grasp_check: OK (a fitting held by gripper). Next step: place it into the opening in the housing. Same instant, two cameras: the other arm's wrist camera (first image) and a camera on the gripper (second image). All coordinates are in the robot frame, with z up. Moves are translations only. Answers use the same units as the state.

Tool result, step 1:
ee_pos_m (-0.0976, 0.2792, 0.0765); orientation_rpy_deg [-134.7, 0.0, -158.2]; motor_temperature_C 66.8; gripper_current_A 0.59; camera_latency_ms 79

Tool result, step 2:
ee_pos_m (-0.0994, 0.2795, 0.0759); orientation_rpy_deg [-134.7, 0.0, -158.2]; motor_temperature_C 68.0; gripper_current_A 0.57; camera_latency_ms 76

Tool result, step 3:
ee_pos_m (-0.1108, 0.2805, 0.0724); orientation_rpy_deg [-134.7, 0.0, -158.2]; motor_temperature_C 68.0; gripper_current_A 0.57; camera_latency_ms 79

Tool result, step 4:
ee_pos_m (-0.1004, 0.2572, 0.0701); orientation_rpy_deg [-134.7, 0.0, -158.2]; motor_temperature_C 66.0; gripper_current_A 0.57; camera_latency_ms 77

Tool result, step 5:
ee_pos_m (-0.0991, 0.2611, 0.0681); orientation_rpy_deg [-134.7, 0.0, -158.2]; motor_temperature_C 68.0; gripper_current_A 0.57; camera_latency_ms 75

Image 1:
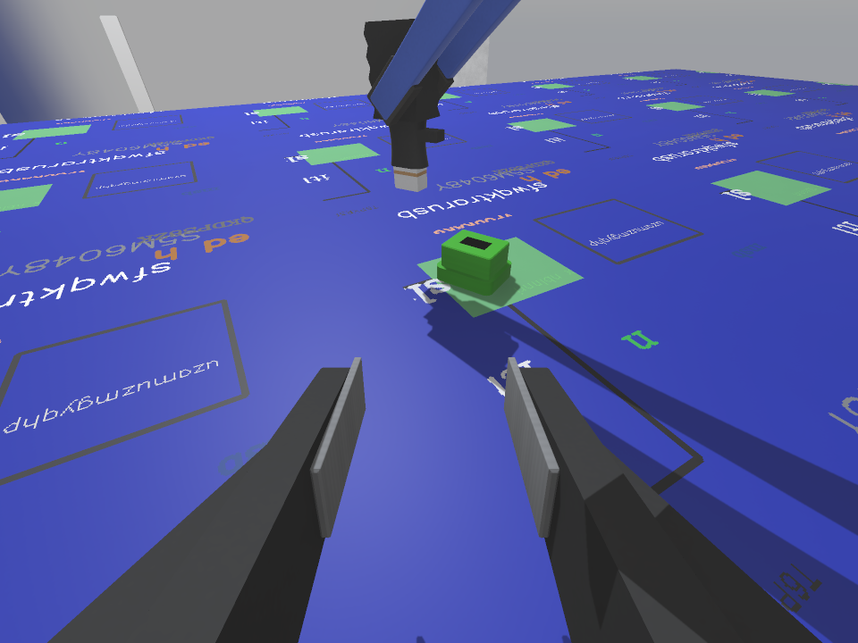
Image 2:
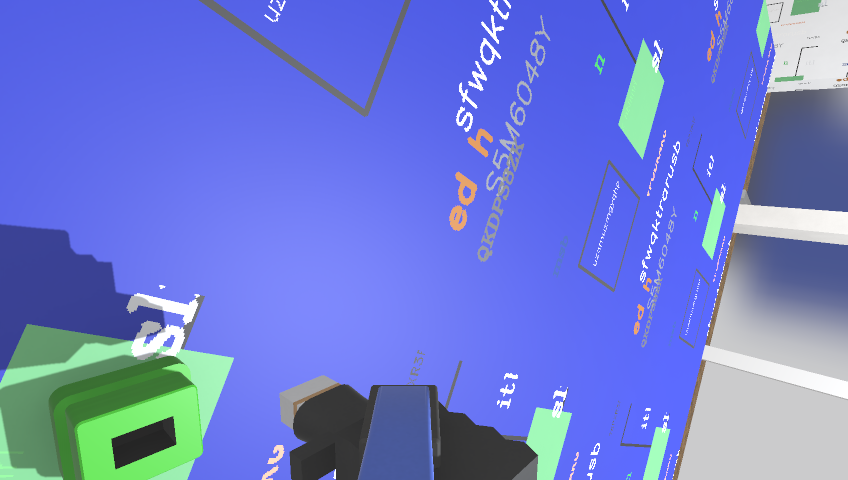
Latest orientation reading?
[-134.7, 0.0, -158.2]

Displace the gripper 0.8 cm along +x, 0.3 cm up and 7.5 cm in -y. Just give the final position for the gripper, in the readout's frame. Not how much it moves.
(-0.0911, 0.1861, 0.0711)

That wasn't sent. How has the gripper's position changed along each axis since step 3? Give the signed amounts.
(0.0117, -0.0194, -0.0043)

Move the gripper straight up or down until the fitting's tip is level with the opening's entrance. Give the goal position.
(-0.0991, 0.2611, 0.0466)
